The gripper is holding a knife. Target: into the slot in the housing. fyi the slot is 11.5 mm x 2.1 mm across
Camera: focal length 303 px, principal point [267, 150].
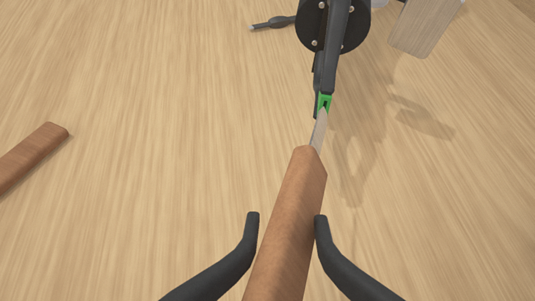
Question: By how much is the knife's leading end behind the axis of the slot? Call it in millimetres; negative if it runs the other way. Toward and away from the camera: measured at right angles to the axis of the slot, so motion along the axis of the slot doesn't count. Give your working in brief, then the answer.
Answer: Tip at [325, 110], slot at [324, 108]
Gap along the axis ≈ 6.1 mm
Pushed straight in, it lands at [325, 104]
Its miss has a component of 3.8 px toward the viewer
Scale that way ≈ 1.36 px/mm
Offset = 3.8 / 1.36 = 2.8 mm
Final answer: -2.8
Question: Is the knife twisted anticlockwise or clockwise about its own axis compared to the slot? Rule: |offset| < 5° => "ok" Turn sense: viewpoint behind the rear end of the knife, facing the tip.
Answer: anticlockwise
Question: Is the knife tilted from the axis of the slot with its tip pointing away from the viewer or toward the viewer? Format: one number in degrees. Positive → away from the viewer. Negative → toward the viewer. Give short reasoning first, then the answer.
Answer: If it were straight, the knife would be seen about 34° from end-on
It's seen about 33° from end-on
Its rear end leans 34 - 33 = 1° toward the viewer, so its tip points away from the viewer
Final answer: 1
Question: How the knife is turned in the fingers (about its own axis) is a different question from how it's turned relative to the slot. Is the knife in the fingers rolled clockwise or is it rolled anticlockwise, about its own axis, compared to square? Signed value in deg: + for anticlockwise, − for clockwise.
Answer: 28
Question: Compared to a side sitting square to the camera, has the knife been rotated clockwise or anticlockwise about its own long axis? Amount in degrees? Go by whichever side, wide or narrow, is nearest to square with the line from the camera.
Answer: anticlockwise, 33°
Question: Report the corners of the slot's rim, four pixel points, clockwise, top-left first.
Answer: [324, 100], [327, 101], [323, 116], [320, 115]
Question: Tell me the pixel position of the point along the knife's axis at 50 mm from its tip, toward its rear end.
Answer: [310, 165]
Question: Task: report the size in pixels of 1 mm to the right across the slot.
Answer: 1.6
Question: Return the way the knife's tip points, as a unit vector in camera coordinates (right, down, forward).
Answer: [0.28, -0.64, 0.72]
